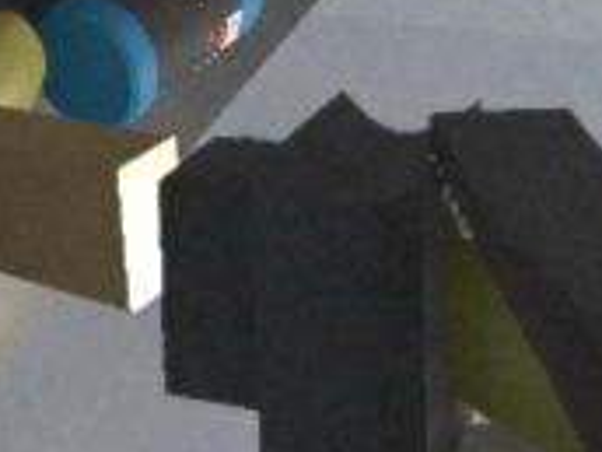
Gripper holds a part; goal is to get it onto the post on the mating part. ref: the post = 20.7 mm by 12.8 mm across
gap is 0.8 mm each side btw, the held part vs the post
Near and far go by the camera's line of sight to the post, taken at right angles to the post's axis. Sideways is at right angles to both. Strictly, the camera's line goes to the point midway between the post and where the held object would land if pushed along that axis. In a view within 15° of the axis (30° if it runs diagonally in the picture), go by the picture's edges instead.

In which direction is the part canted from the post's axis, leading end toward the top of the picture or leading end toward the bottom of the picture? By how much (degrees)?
Down, 6°
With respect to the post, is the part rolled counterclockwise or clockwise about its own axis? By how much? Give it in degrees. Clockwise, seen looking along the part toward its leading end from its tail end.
Clockwise, 6°
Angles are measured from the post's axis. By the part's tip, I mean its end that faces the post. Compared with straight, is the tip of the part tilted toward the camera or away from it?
The tip is tilted 9° toward the camera.
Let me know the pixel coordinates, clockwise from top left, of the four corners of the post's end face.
(119, 171), (174, 137), (185, 271), (132, 312)
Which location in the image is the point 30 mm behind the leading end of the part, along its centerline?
(419, 288)
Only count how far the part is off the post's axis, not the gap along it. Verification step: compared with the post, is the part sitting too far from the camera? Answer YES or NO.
NO
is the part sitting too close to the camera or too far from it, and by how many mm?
too close to the camera, 6 mm
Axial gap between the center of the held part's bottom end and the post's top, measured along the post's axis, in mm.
11 mm
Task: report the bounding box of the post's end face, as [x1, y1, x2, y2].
[119, 137, 185, 312]
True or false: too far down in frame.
True
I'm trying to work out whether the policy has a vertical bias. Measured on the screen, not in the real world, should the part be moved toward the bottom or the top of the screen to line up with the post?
Top
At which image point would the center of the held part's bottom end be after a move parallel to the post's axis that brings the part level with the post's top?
(125, 242)
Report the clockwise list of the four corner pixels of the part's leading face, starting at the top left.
(154, 178), (216, 133), (224, 329), (163, 398)
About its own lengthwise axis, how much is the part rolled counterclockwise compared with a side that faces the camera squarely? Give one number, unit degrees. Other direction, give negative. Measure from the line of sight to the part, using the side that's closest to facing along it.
24
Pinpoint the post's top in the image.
(153, 223)
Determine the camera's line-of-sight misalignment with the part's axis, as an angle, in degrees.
67°
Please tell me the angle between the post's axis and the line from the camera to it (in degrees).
56°
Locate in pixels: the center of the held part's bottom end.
(191, 259)
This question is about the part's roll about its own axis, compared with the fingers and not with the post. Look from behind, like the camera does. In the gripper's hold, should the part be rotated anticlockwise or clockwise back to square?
It should be rotated anticlockwise by 6 degrees.
